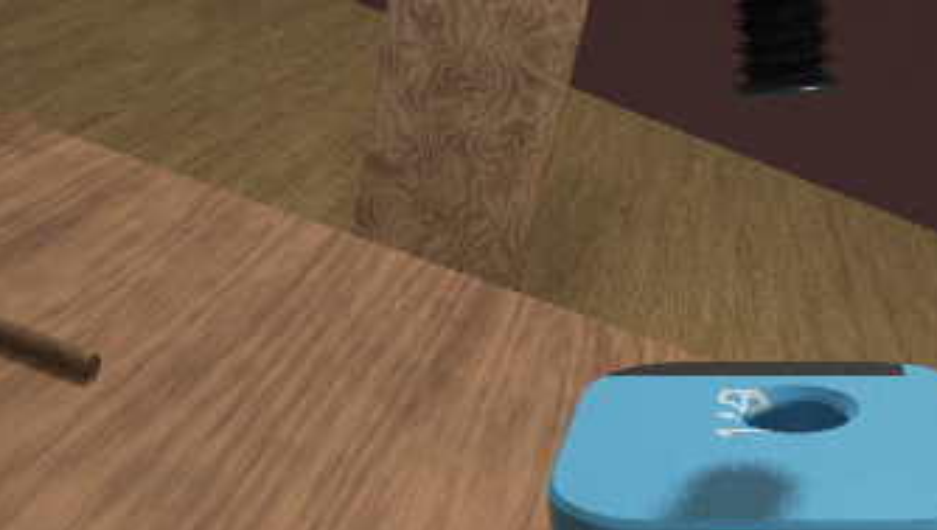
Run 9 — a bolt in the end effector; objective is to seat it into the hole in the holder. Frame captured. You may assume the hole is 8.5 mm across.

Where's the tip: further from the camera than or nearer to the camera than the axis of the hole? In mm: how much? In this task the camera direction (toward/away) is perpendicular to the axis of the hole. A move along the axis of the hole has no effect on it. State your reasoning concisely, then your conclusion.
Tip at (785, 92), hole at (795, 407)
Gap along the axis ≈ 22.3 mm
Pushed straight in, it lands at (784, 396)
Its miss has a component of 11.4 px further from the camera
Scale that way ≈ 4.55 px/mm
Offset = 11.4 / 4.55 = 2.5 mm
=> Further, 2.5 mm
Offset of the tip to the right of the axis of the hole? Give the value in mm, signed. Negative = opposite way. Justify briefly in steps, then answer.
Tip at (785, 92), hole at (795, 407)
Gap along the axis ≈ 22.3 mm
Pushed straight in, it lands at (784, 396)
Its miss has a component of 11.0 px to the left
Scale that way ≈ 12.38 px/mm
Offset = 11.0 / 12.38 = 0.9 mm
=> -0.9
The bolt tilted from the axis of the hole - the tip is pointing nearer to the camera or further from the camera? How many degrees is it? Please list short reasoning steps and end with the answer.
If it were straight, the bolt would be seen about 82° from end-on
It's seen about 88° from end-on
Its tail end leans 88 - 82 = 6° further from the camera, so its tip points nearer to the camera
=> Nearer, 6°
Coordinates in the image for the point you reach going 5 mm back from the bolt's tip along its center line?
(782, 11)
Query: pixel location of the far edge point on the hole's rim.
(795, 388)
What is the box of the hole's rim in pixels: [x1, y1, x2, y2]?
[742, 388, 848, 428]
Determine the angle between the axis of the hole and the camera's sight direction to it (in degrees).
69°
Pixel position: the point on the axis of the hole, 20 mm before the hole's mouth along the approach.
(797, 135)
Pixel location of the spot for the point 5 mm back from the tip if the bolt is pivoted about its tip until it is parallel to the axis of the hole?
(785, 11)
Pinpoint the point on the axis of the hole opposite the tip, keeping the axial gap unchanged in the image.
(798, 98)
